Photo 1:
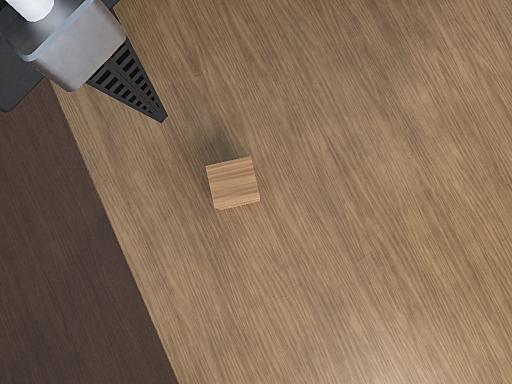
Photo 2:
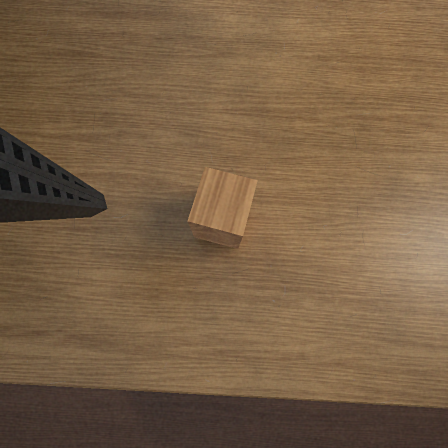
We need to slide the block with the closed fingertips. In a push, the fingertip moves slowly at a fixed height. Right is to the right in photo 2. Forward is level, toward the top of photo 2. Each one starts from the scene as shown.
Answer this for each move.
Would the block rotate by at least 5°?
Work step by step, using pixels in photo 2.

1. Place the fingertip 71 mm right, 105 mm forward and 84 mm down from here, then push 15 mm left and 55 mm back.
Center of mass: (222, 211)
Path: (222, 129) to (205, 182)
Looking along the push, its line passes 22 mm right of the center of mass.
Pushing on the right turns it counterclockwise.
Answer: Yes.

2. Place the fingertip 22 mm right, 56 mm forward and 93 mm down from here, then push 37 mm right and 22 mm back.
Center of mass: (222, 211)
Path: (169, 181) to (208, 203)
Looking along the push, its line passes 2 mm right of the center of mass.
That leaves almost no lever to turn it.
Answer: No.
